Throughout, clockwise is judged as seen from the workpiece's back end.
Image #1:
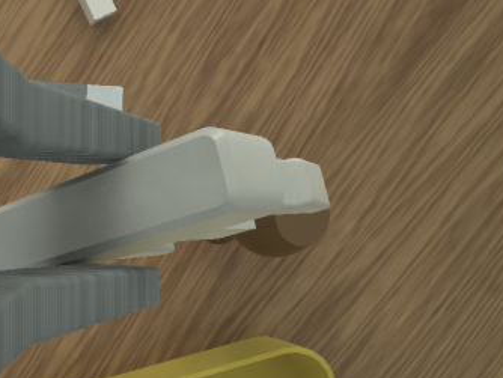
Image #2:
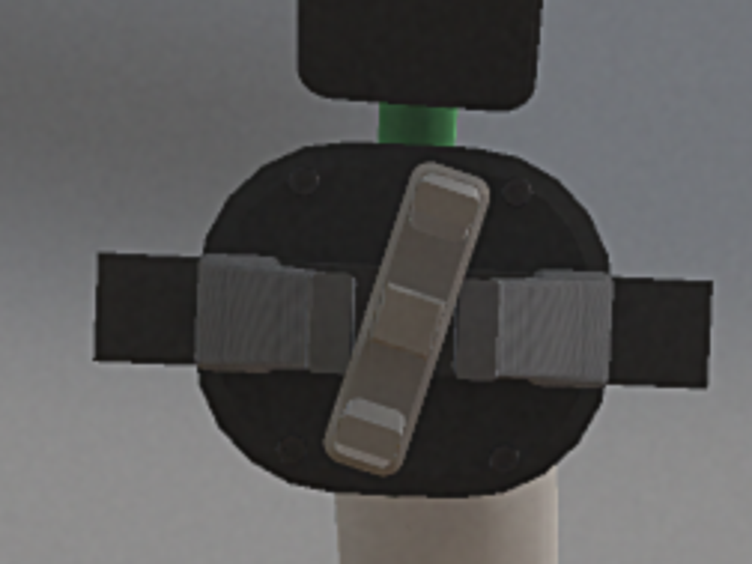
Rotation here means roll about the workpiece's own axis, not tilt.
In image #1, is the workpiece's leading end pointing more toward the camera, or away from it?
Away

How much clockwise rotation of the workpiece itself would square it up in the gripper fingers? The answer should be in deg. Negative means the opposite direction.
16

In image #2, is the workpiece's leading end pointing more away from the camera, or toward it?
Toward
